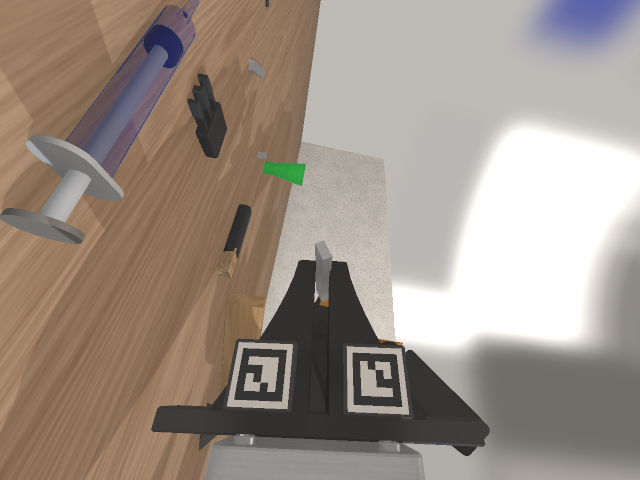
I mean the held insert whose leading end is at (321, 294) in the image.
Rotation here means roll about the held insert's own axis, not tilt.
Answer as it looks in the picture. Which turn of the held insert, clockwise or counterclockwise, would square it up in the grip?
Clockwise
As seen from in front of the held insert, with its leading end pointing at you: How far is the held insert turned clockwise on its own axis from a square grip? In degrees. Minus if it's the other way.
+25
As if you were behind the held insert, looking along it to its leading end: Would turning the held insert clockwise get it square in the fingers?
Yes
